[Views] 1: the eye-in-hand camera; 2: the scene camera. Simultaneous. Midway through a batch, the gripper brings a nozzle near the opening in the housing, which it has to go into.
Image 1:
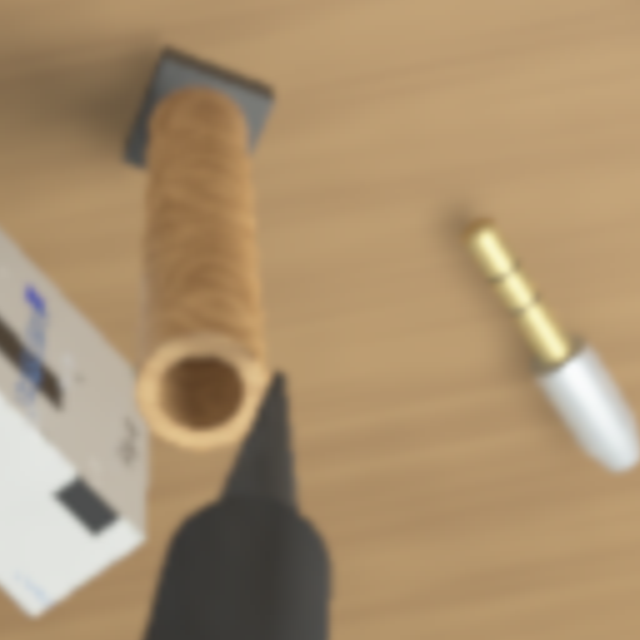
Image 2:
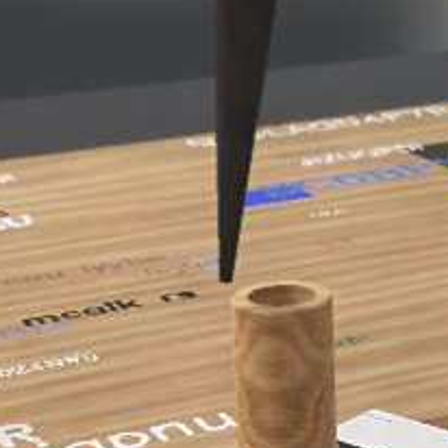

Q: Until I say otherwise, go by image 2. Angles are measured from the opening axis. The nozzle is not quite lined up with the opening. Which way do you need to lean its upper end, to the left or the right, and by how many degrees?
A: To the left, 6.5°
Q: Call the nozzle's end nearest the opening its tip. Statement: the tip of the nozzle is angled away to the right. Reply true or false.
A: false
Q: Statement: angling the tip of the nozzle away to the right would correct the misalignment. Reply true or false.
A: true
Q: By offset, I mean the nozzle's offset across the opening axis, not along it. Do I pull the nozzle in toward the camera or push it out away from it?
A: Push it out away from the camera, 5 mm.
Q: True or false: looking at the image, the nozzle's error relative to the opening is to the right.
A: False
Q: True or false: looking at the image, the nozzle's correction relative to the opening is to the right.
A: True
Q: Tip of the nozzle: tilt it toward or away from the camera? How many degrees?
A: Toward, 7.3°
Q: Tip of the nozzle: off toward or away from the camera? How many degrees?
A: Away, 7.3°
